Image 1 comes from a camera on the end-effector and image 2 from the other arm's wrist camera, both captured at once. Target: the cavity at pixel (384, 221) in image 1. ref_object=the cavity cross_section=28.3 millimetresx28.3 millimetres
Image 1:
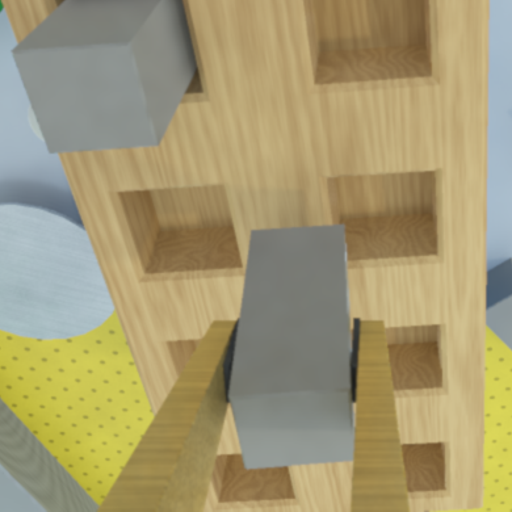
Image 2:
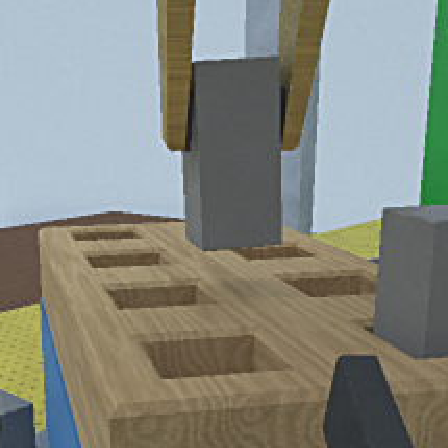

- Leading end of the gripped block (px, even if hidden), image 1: (302, 260)
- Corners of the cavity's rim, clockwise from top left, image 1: (326, 181), (435, 173), (438, 258), (337, 265)
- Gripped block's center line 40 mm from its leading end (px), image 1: (296, 391)
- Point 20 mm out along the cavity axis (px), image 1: (386, 271)
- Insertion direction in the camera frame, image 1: [-0.01, -0.53, 0.85]
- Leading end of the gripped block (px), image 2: (232, 242)
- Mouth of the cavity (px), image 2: (161, 292)
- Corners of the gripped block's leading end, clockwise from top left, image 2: (188, 241), (257, 234), (280, 244), (204, 251)
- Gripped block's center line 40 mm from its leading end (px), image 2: (227, 98)
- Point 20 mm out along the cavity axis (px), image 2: (161, 223)
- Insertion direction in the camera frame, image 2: [0.02, 0.96, 0.28]
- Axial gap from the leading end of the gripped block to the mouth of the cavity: 13.4 mm
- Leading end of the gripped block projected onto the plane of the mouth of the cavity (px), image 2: (231, 288)
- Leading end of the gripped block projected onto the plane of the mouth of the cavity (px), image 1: (305, 228)

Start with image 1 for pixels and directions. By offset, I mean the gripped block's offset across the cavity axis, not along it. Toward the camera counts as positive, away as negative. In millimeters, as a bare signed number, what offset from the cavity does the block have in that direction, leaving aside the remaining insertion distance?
-3.3

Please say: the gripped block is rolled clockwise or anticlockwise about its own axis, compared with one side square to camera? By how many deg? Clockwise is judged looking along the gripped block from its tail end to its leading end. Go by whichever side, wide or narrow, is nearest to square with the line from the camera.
Anticlockwise, 7°

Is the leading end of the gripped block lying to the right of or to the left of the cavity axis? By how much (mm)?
Left, 20.9 mm

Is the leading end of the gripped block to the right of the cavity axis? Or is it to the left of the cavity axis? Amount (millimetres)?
Left, 20.9 mm

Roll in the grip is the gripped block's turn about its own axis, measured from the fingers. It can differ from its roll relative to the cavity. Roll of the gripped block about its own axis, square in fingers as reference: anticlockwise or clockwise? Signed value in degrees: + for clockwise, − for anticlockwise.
-2

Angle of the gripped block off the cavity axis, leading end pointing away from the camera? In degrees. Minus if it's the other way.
-1

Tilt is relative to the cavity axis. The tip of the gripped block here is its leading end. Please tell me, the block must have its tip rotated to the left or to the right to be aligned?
To the right.

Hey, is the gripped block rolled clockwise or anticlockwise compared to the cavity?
Clockwise

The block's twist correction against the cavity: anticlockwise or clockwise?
The twist correction is anticlockwise.

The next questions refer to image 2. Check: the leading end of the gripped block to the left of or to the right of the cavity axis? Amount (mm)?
Right, 20.3 mm
